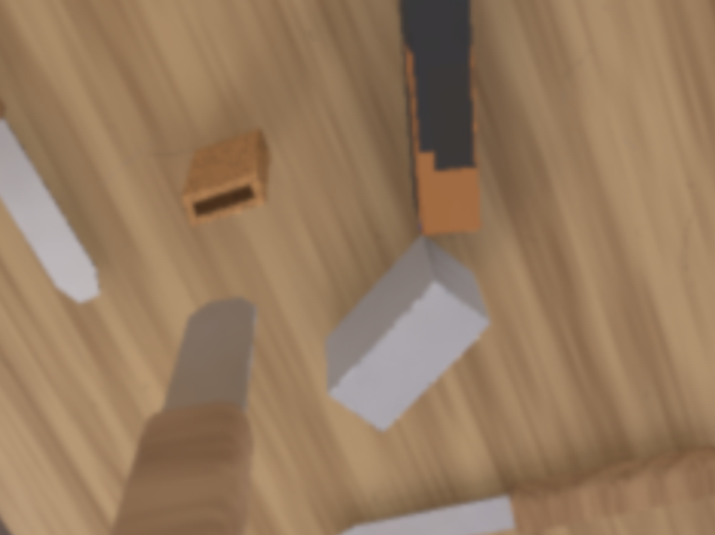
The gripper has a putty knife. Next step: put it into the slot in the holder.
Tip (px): (225, 300)
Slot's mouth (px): (223, 200)
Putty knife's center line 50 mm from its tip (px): (205, 403)
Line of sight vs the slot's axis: 21°
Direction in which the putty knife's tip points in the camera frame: [0.00, -0.29, 0.96]
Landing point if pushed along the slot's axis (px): (240, 195)
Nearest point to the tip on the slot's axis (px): (204, 306)
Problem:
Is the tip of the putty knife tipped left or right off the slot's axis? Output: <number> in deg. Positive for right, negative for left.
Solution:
1
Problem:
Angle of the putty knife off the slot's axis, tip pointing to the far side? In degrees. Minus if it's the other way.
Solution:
7
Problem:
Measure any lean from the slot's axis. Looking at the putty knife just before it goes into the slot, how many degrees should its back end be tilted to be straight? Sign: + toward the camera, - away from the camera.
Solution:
-7°
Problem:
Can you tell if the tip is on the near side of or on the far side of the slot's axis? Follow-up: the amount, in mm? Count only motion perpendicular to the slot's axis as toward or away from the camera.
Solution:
Near side, 2.1 mm
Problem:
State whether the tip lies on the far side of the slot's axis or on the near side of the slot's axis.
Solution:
Near side
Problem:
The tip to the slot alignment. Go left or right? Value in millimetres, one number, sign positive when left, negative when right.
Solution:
4.1
